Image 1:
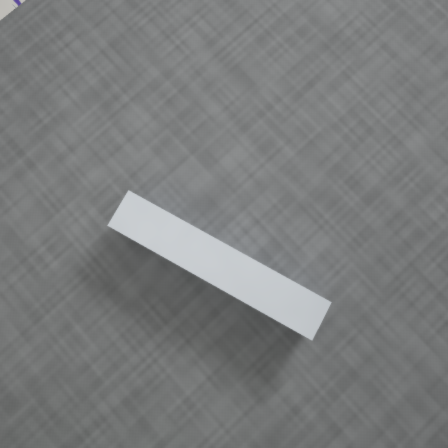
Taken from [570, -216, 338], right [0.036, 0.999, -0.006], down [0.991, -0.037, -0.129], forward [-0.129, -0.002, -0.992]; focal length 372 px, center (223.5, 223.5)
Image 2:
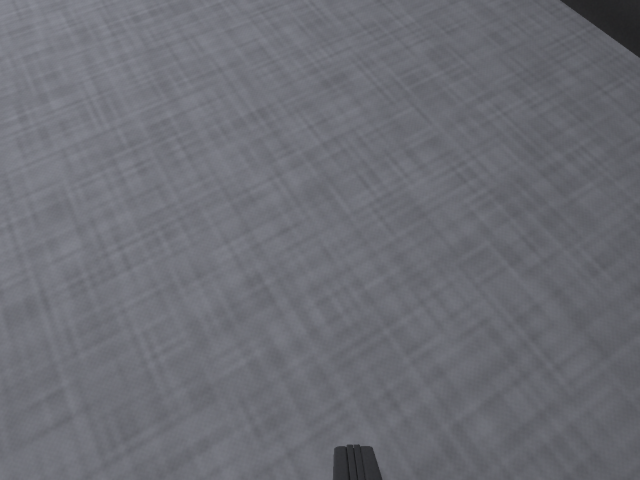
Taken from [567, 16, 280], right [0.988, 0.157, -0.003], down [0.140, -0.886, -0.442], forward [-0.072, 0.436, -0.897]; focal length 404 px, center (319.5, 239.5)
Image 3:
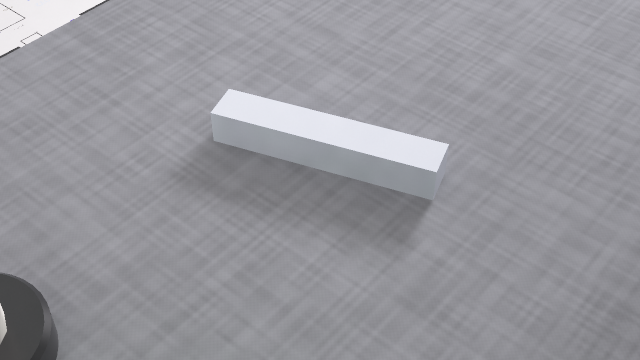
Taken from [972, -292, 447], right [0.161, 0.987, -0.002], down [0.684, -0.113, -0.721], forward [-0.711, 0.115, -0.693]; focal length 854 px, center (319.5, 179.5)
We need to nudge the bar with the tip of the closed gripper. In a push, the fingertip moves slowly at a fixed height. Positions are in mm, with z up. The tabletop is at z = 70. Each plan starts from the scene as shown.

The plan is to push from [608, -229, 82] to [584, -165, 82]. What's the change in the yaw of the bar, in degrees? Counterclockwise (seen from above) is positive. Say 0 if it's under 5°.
18

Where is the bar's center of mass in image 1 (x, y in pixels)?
[218, 263]

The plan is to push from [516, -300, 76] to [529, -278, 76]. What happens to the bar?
It slides along with almost no turn.

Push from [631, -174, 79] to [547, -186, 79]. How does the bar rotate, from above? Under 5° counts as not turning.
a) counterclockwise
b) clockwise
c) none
a

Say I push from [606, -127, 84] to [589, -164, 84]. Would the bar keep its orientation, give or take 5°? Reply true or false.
true

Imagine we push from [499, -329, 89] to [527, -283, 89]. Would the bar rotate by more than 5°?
No

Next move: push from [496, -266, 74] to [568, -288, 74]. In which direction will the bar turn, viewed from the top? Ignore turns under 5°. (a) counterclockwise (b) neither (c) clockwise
a

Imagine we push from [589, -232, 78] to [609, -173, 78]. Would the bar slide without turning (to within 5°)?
Yes.

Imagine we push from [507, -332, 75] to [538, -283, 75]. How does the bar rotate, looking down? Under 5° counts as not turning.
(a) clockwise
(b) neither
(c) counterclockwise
b
